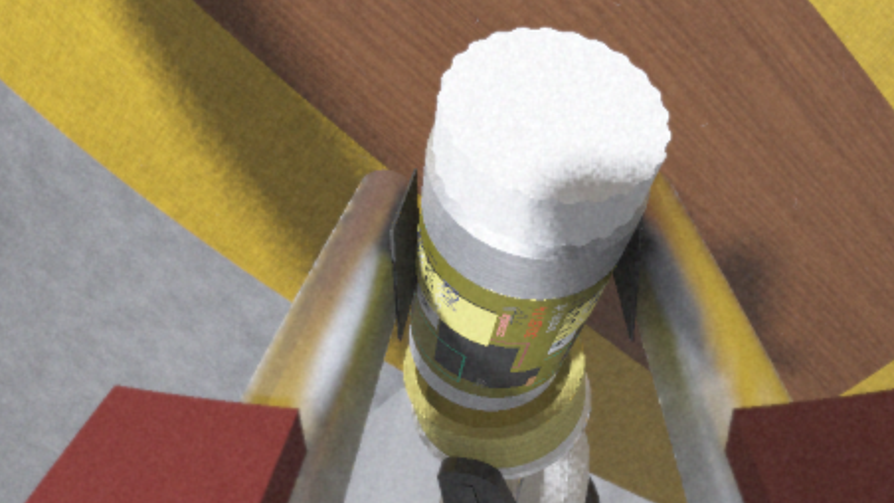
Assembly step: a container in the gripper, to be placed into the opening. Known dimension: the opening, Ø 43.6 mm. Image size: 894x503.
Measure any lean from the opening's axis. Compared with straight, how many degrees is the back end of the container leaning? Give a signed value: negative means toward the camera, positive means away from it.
-14°
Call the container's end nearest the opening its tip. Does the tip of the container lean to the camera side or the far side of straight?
It leans to the far side, by 14°.
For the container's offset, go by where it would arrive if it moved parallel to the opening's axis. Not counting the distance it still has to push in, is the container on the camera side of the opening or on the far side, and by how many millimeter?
On the camera side, 5 mm.
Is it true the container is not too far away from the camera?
Yes
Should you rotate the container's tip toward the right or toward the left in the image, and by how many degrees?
Toward the right, 12°
